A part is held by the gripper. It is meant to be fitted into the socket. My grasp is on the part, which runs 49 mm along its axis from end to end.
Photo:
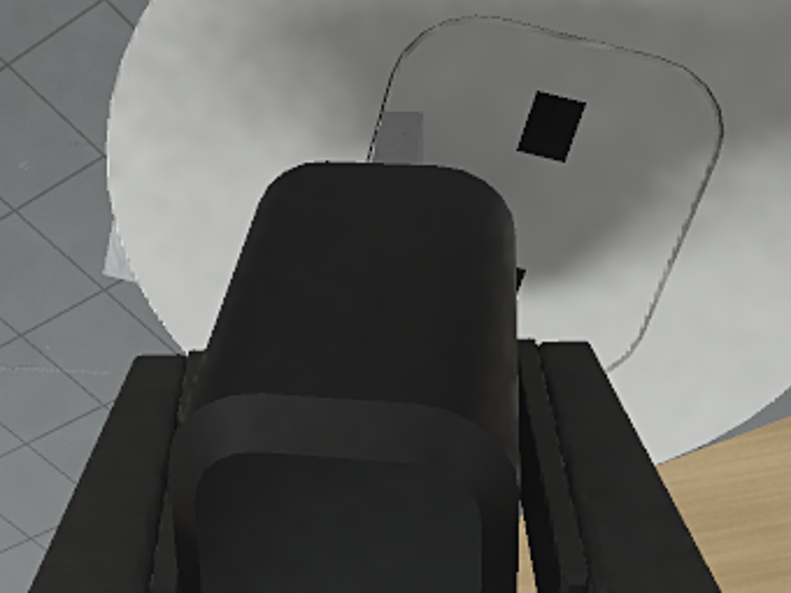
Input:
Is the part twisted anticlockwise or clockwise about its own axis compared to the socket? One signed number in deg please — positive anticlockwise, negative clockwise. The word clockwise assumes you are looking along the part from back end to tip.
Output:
+15
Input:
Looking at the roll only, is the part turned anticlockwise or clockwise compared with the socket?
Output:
anticlockwise
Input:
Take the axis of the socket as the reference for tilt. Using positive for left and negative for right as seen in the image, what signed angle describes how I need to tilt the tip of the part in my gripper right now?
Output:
2°
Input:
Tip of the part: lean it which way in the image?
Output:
Left
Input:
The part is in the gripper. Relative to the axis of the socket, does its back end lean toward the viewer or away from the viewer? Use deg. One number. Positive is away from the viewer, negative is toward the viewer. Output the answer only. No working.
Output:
-4
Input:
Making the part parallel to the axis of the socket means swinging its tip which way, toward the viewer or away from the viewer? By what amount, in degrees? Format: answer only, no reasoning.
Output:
toward, 4°
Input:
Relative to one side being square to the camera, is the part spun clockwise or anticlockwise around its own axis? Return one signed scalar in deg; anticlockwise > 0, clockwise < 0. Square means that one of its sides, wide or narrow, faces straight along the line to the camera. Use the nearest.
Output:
+8
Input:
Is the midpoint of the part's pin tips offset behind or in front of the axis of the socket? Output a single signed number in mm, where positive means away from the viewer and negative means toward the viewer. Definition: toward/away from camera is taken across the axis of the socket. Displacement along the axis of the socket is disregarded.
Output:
-2.0
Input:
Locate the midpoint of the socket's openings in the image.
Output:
(521, 211)
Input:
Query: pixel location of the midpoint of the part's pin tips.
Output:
(404, 233)
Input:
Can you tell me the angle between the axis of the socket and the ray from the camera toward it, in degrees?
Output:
36°
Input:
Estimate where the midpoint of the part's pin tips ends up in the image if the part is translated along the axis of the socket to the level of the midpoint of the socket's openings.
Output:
(407, 193)
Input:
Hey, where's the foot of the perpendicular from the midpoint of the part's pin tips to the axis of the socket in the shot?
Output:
(524, 251)
